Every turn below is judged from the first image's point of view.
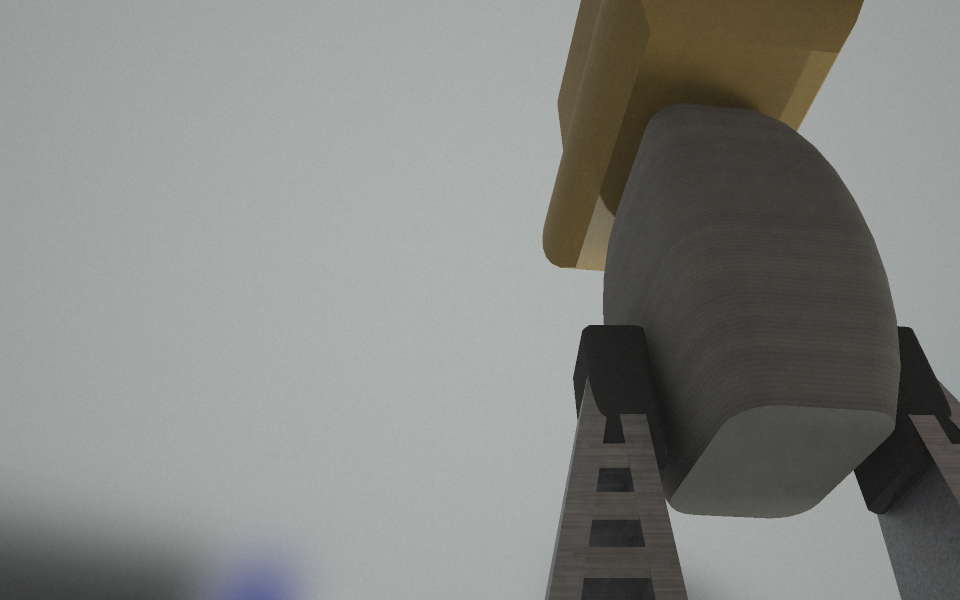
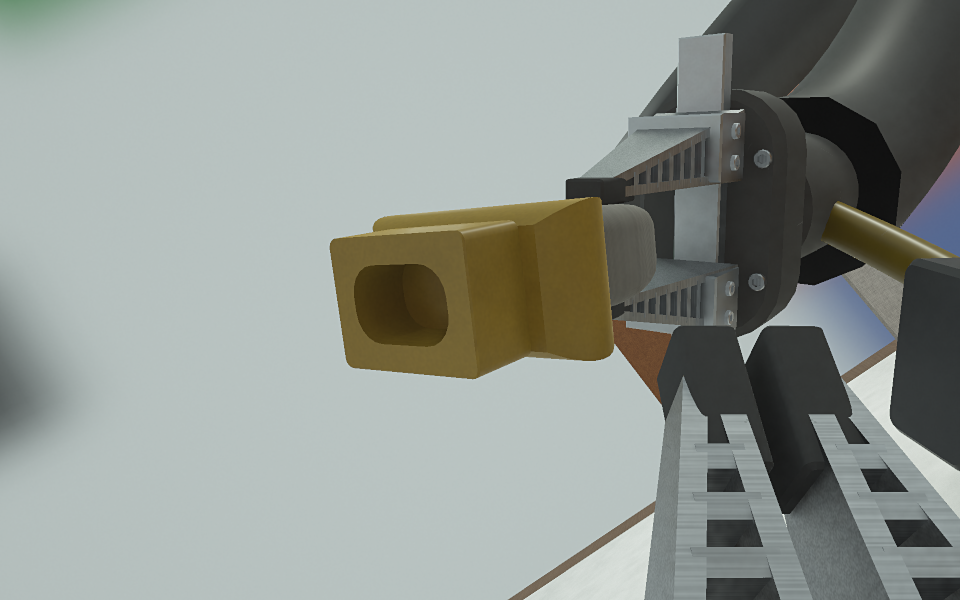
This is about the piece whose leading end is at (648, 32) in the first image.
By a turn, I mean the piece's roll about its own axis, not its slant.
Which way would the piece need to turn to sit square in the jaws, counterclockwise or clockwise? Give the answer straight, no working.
counterclockwise

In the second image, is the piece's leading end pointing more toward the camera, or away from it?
toward
